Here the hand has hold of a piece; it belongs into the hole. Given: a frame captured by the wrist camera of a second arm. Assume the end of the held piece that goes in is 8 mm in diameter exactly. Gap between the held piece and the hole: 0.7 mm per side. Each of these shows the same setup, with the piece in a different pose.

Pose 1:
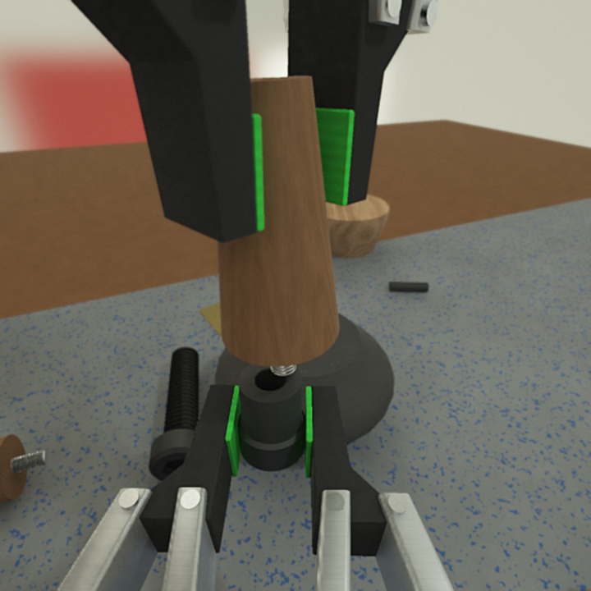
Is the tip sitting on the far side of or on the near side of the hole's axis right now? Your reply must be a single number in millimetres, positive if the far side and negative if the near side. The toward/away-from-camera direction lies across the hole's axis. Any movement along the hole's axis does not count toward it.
3.6
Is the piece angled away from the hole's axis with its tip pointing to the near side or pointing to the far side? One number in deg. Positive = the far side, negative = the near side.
2
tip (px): [283, 367]
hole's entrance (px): [270, 379]
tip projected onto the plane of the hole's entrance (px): [283, 370]
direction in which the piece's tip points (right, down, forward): [0.04, 0.85, 0.53]

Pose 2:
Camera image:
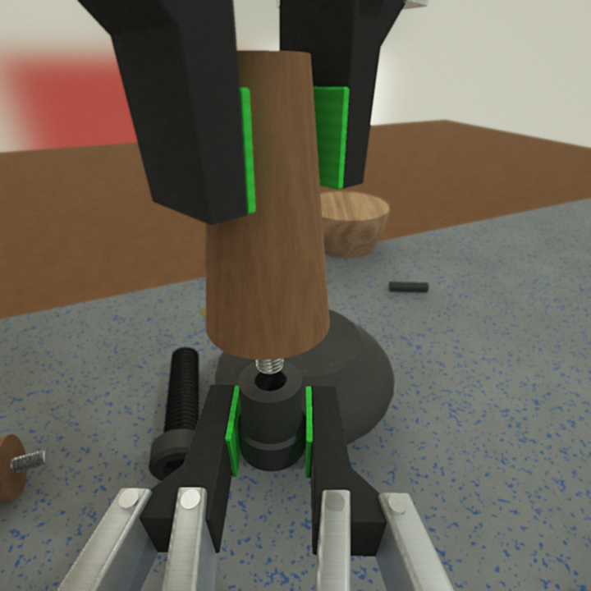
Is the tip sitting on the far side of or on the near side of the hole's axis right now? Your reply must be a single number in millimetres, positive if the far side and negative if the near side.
0.0
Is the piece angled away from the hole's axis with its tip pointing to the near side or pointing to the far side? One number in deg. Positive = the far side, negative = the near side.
0
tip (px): [269, 365]
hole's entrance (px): [270, 379]
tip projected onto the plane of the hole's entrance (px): [270, 379]
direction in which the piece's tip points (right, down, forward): [0.00, 0.87, 0.50]

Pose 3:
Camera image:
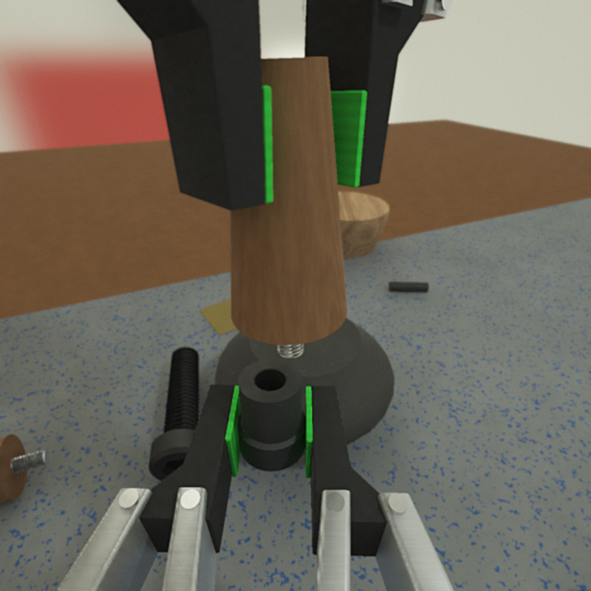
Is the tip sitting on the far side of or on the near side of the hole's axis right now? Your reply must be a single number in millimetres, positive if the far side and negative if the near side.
7.2
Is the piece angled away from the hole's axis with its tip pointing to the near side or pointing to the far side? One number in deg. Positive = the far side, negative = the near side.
2
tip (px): [290, 350]
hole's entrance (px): [270, 379]
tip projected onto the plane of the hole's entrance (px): [290, 362]
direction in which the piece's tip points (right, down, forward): [0.03, 0.85, 0.52]

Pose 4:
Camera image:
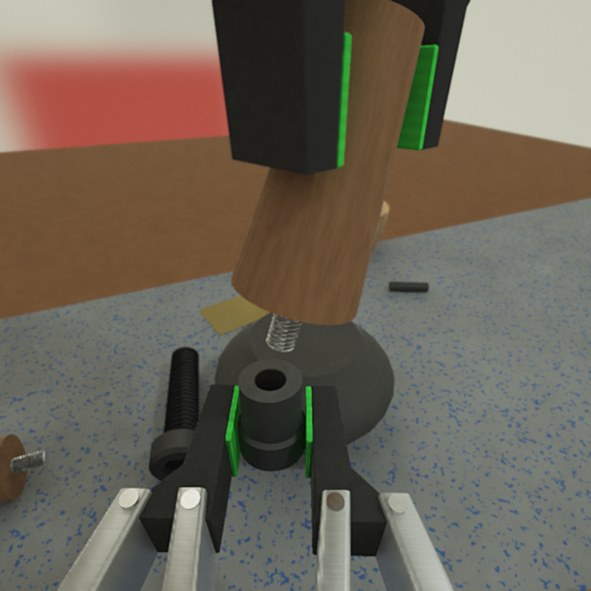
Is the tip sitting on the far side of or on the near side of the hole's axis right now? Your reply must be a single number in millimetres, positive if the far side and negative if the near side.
-3.2
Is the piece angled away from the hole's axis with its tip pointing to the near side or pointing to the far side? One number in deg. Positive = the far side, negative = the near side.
-7
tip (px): [279, 344]
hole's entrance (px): [270, 379]
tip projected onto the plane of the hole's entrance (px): [280, 386]
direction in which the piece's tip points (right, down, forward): [-0.26, 0.90, 0.36]

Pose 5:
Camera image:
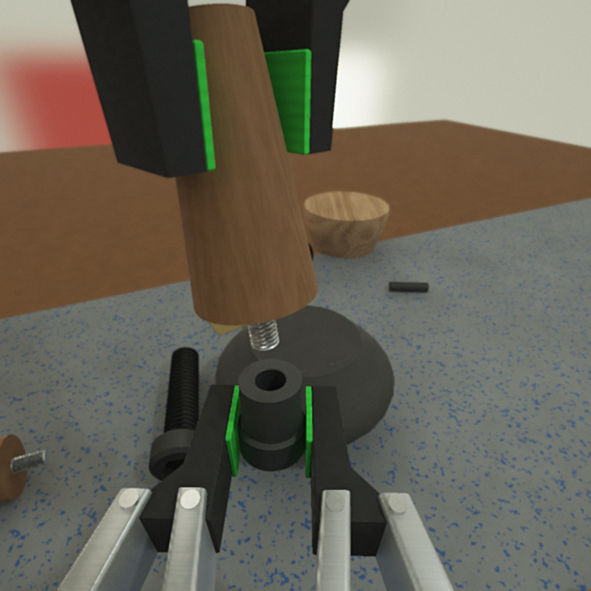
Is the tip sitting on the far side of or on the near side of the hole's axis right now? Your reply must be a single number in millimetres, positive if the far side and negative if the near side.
1.3
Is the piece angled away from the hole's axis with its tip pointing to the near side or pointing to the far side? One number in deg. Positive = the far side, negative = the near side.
-5
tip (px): [265, 343]
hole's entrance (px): [270, 379]
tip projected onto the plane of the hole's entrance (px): [267, 376]
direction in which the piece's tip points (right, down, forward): [0.13, 0.90, 0.42]

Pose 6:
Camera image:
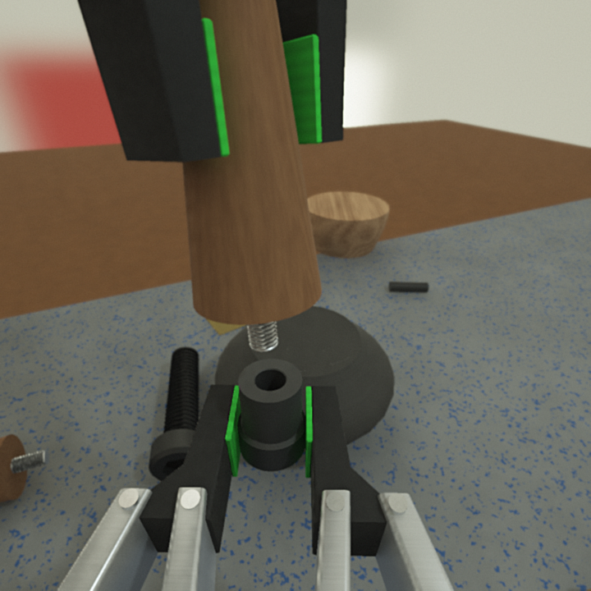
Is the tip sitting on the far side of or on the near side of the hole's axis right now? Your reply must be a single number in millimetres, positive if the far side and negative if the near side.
-1.0
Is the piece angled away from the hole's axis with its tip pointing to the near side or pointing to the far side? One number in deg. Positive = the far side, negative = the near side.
-5
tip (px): [264, 344]
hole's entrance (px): [270, 379]
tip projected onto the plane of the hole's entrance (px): [265, 381]
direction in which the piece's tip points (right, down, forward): [0.07, 0.90, 0.42]

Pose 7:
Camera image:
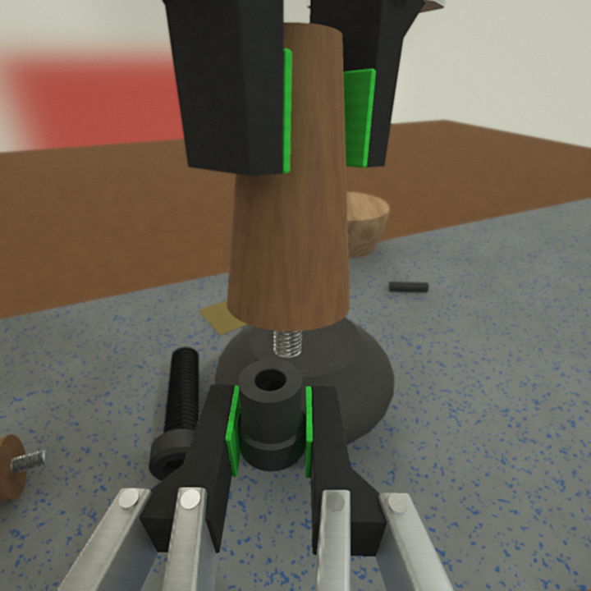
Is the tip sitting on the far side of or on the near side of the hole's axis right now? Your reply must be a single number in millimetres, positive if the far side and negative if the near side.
1.1
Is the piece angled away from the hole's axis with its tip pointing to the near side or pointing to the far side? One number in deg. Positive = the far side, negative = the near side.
-6
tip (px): [287, 351]
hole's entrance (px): [270, 379]
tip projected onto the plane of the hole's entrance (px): [287, 376]
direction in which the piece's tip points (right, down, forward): [-0.02, 0.92, 0.40]
